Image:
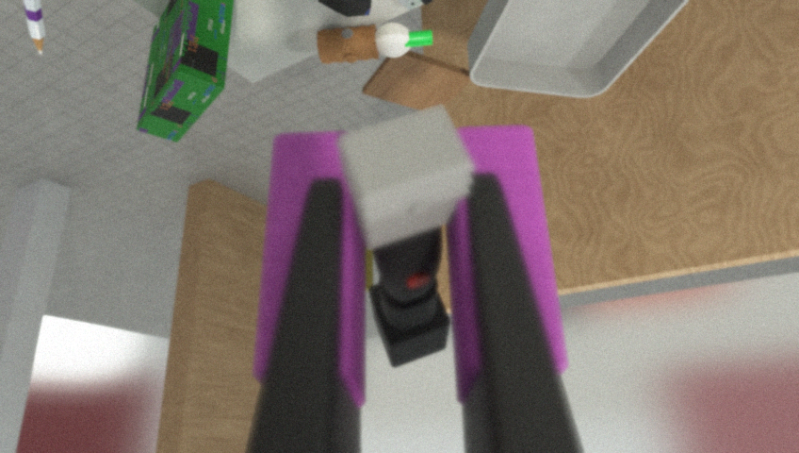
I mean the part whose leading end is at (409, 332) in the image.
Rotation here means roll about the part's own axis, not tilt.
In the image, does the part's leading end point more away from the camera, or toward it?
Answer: away
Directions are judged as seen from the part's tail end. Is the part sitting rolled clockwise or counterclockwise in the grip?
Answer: counterclockwise
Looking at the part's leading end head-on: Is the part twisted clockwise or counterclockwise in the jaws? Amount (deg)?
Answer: 19 deg clockwise
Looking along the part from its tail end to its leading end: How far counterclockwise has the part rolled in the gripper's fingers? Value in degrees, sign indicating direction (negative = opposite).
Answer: 19
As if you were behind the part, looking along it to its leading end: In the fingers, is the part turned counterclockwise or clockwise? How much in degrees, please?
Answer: 19 deg counterclockwise
